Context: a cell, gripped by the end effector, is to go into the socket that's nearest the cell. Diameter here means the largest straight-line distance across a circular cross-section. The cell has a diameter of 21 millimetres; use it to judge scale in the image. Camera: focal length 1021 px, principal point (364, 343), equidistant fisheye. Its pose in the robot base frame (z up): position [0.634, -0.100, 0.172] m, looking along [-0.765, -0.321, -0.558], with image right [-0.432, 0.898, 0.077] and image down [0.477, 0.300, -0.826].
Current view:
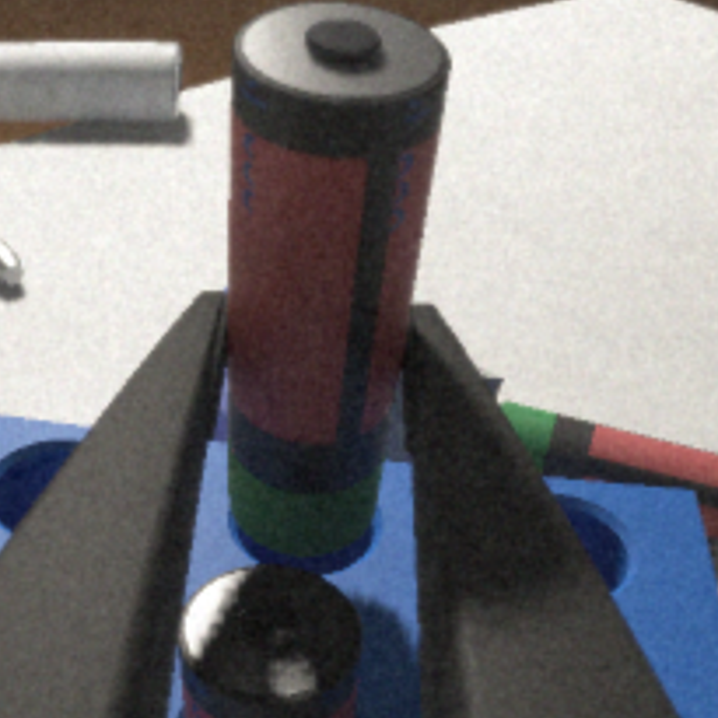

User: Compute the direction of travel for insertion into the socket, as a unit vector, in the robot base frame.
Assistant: [0.00, 0.00, -1.00]
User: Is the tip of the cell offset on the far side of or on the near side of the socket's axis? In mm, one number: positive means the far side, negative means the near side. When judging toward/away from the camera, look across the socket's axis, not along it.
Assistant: -9
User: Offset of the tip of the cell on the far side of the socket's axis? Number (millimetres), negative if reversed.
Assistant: -9
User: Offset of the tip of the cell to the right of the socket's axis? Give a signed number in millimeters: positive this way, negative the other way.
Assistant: -1
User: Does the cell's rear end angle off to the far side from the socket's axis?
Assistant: No
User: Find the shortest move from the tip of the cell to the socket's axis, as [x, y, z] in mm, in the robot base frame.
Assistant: [-8.3, -3.4, 0.0]
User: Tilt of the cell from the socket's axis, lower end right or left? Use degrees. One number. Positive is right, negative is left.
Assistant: -1
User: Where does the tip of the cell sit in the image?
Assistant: (302, 496)
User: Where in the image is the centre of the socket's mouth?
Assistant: (305, 519)
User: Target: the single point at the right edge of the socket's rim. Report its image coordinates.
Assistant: (374, 523)
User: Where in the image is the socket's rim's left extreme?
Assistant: (236, 515)
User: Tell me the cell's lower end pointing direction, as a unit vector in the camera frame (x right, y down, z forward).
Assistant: [-0.09, 0.71, 0.70]
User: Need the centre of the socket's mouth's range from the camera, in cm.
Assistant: 16.0 cm
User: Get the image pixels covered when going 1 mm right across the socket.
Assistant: 6.4
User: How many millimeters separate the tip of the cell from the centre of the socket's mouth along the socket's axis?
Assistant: 13 mm
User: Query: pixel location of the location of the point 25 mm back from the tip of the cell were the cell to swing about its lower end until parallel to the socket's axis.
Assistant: (310, 350)
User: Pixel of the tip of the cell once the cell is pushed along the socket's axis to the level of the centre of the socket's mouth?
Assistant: (299, 560)
